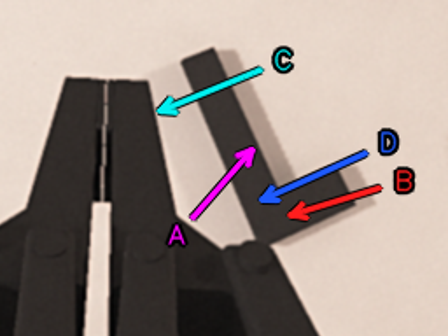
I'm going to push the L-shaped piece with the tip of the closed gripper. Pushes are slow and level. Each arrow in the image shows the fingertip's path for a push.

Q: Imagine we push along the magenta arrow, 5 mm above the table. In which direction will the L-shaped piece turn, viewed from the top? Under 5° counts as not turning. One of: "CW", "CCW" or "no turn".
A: no turn
